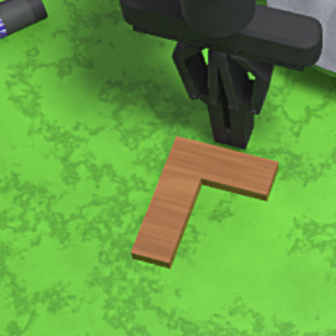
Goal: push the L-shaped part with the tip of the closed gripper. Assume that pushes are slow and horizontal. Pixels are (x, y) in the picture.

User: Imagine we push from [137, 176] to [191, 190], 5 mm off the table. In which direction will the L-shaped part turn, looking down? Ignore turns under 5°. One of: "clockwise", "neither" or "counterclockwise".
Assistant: neither
